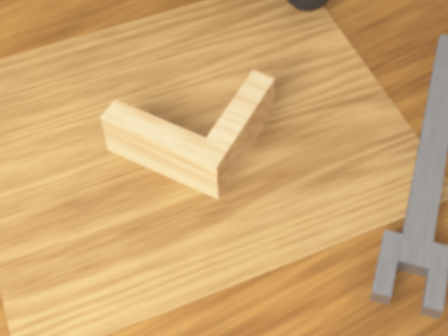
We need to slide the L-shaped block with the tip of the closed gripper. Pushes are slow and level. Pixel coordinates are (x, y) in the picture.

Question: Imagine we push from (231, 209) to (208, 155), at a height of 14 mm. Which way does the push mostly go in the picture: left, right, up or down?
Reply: up

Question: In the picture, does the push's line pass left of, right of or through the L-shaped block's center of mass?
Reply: Through it

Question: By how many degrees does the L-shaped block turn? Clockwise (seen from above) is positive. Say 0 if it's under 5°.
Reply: 0
